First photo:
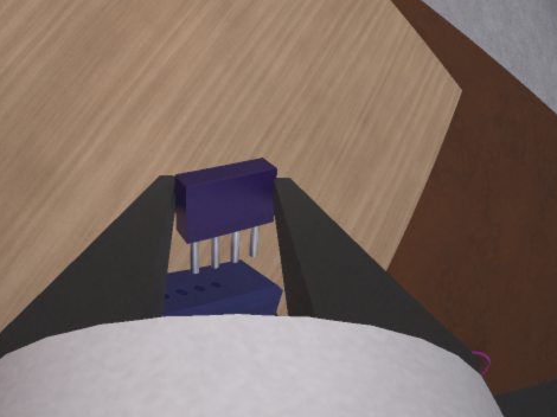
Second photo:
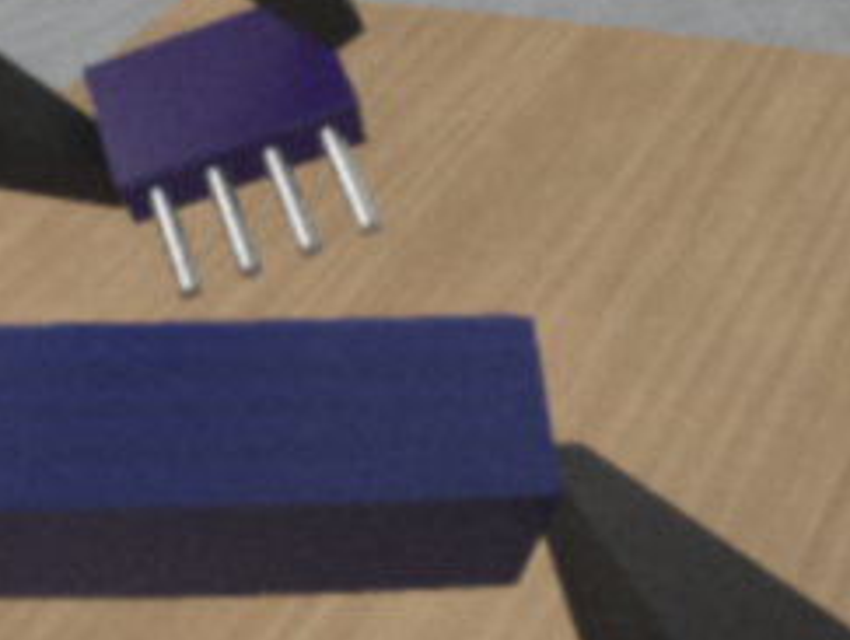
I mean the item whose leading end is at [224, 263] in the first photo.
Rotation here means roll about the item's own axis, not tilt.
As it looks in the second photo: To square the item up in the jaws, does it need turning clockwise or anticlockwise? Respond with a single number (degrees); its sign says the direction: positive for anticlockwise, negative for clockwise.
26.6

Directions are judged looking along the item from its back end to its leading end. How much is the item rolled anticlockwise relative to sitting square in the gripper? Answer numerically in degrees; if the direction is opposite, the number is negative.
26.6

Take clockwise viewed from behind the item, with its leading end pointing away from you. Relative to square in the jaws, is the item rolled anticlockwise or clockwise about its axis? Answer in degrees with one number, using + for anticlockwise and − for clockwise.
26.6
